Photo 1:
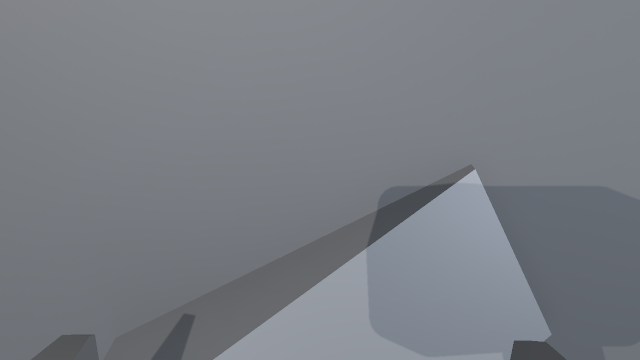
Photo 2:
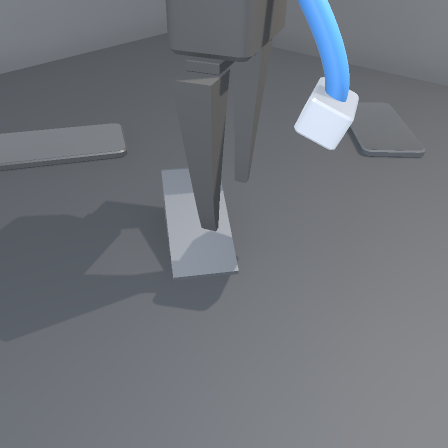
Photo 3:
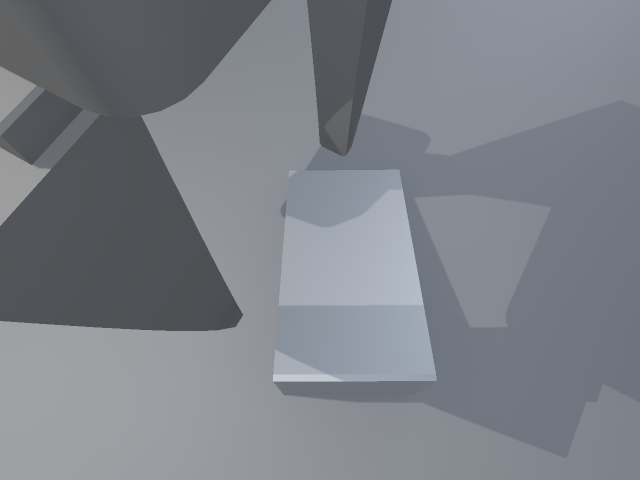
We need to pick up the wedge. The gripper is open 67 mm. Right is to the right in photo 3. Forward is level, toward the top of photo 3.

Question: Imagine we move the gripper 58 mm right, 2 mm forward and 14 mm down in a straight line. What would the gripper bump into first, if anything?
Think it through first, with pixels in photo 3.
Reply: Path of the gripper's tip: [284, 224] to [446, 233]
Height above the table: 35 mm to 22 mm
After 13 mm, a finger hits the wedge at [278, 322].
Answer: The wedge
